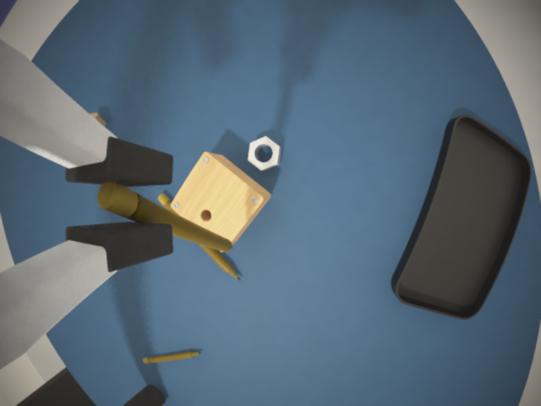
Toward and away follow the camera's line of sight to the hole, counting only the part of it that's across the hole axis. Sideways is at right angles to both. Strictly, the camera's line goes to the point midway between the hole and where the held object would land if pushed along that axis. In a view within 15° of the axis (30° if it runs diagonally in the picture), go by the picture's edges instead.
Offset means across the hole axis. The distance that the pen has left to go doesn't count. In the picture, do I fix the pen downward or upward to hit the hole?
Fix it upward in the picture.

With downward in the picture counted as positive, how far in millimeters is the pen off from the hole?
+32.1 mm

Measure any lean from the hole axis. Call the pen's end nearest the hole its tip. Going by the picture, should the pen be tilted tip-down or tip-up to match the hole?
tip-up

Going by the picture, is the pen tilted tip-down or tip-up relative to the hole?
tip-down

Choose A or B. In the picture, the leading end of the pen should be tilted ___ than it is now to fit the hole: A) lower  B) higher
B

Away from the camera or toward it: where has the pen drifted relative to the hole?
Toward it

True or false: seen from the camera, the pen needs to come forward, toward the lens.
False
